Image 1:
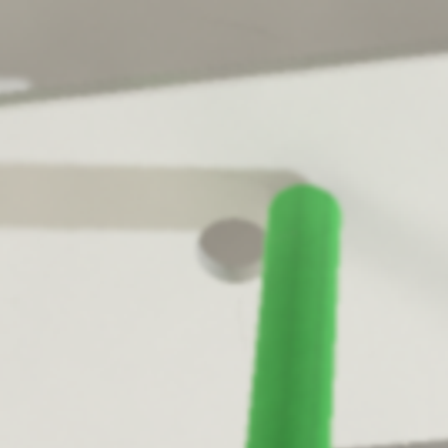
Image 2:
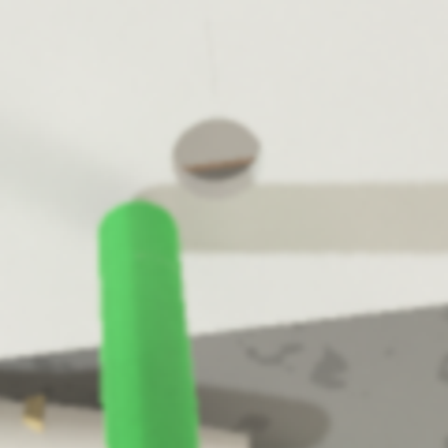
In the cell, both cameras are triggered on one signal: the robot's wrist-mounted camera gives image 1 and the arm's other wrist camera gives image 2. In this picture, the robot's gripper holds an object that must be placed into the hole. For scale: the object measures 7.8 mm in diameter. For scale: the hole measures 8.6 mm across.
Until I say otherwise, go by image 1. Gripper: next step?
Swing the object's back end 2° right, pivoting on its tip. Move the object 0.73 cm left and 0.65 cm to the far side. Then push it straight in.
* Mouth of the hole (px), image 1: (234, 251)
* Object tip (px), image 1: (304, 216)
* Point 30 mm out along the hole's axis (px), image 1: (225, 442)
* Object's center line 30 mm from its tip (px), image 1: (291, 409)
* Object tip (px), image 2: (137, 235)
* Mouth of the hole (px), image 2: (217, 159)
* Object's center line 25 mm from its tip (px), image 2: (150, 414)
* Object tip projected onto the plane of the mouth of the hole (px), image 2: (137, 219)
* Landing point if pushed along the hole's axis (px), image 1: (304, 201)
